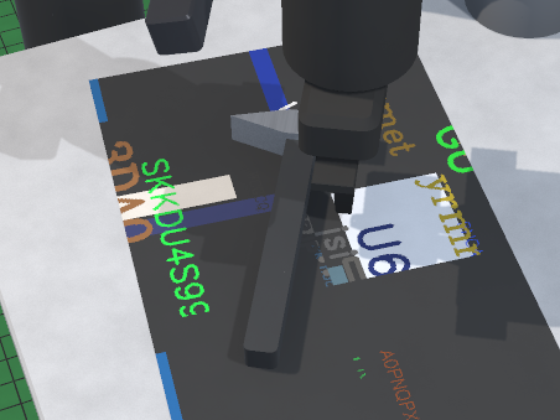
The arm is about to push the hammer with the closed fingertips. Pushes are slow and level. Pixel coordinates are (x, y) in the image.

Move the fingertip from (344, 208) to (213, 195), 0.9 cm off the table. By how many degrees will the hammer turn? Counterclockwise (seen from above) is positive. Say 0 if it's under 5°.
-51

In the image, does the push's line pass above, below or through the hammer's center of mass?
Below it

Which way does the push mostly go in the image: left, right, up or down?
left
